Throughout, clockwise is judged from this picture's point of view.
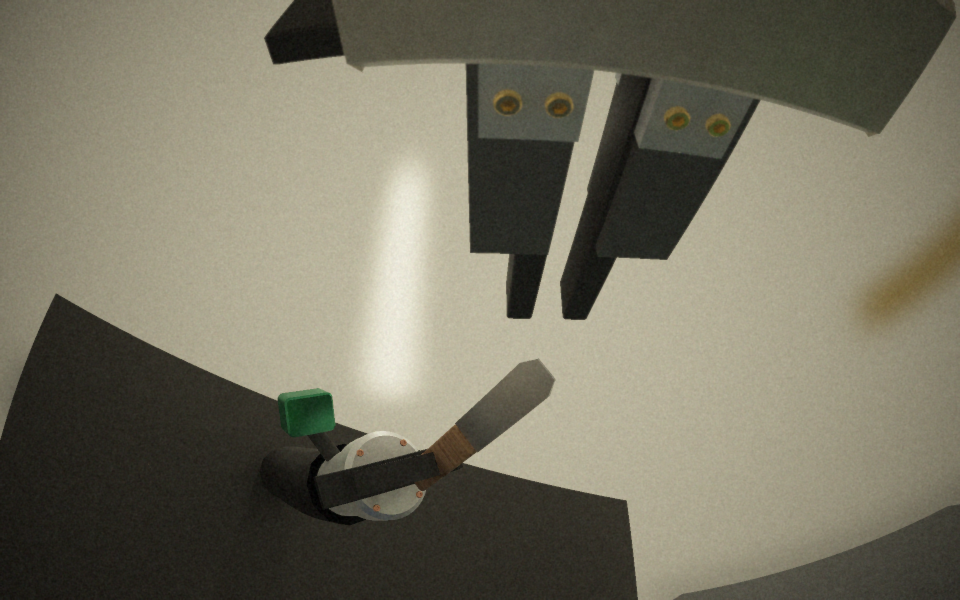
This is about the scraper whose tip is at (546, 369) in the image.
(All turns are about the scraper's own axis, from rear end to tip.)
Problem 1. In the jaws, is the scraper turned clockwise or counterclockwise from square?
counterclockwise
